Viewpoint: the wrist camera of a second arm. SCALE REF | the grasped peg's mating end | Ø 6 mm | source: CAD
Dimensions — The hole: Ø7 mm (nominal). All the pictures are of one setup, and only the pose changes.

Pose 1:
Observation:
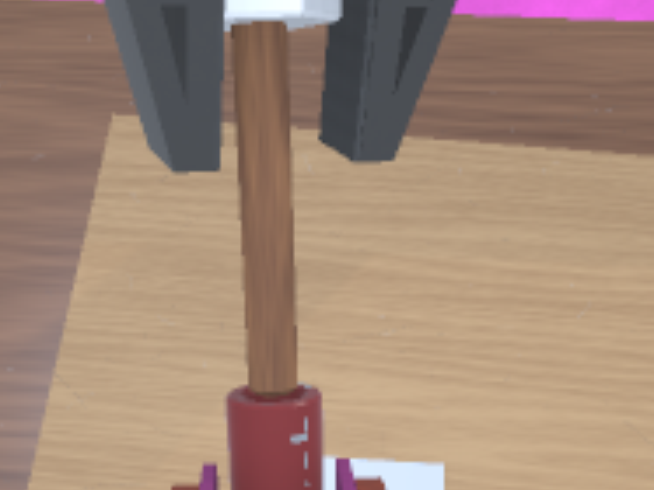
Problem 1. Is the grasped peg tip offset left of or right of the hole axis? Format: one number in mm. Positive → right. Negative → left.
0
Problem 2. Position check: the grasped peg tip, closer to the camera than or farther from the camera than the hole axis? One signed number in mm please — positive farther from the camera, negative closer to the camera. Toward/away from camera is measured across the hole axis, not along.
0
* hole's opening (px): (273,392)
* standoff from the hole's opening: 0 mm

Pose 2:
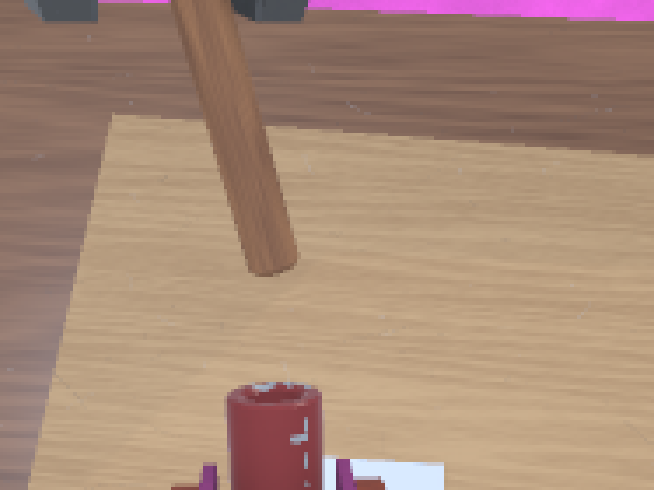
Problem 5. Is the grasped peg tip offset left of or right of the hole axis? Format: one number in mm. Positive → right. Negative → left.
+1
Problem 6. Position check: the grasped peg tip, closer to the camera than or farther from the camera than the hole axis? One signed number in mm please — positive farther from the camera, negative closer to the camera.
-1
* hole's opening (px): (273,392)
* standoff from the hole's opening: 15 mm

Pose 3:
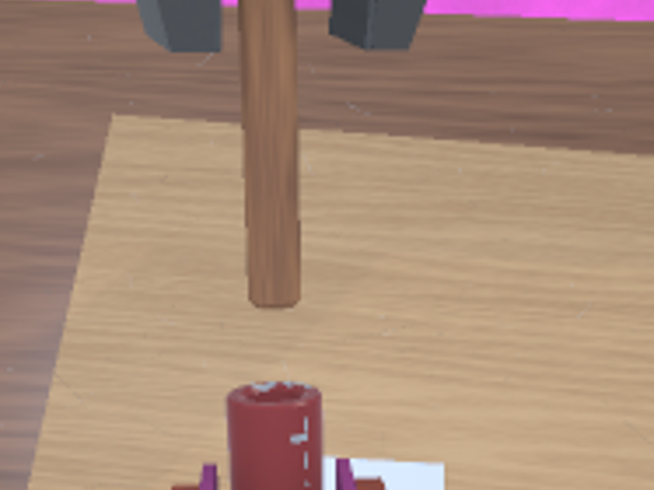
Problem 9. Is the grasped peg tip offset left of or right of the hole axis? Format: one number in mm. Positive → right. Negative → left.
+1
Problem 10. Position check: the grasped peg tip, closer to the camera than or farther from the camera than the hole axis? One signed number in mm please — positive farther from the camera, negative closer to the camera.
-4
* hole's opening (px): (273,392)
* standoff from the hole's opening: 11 mm

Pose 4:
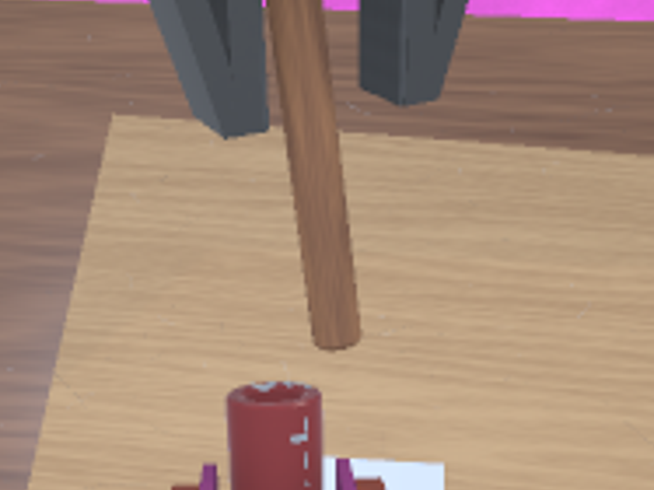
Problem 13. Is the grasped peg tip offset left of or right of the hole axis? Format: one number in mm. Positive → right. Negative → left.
+8
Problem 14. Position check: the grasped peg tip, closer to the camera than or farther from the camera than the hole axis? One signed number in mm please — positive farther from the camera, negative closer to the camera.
+3
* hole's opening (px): (273,392)
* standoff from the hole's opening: 5 mm

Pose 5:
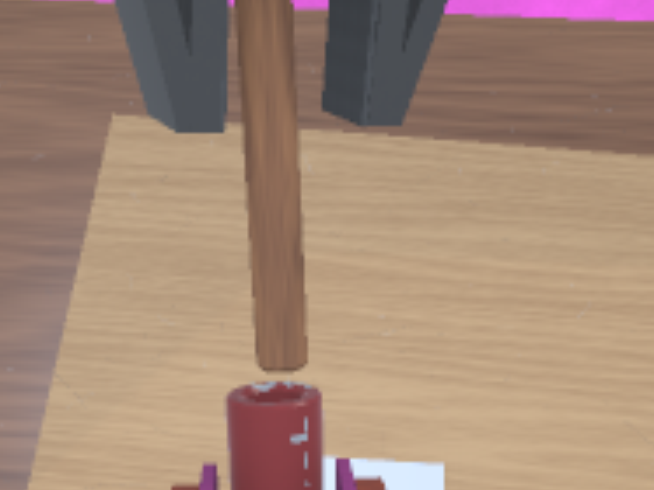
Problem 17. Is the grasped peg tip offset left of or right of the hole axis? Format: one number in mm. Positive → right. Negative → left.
+1
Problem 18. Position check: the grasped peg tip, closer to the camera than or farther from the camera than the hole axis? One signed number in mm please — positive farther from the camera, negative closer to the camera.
-3
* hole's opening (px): (273,392)
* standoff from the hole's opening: 4 mm
